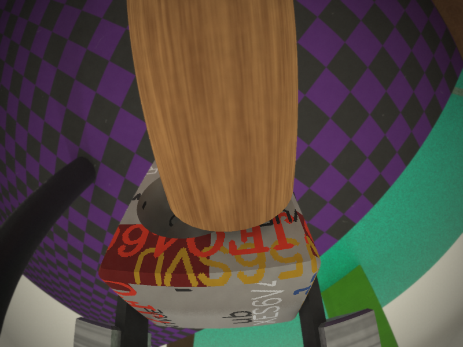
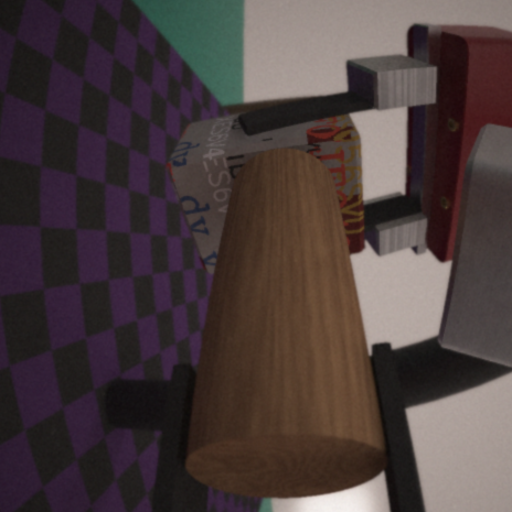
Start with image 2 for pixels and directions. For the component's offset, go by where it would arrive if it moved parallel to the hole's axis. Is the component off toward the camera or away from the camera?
toward the camera
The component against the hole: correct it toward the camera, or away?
away
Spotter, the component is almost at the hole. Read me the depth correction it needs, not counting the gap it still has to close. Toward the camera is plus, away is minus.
-10.7 mm
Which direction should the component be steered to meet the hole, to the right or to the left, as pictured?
It should be steered to the left.
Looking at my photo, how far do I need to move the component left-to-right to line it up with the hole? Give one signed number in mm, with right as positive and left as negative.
-0.7 mm
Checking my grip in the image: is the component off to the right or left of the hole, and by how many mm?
Right, 0.7 mm
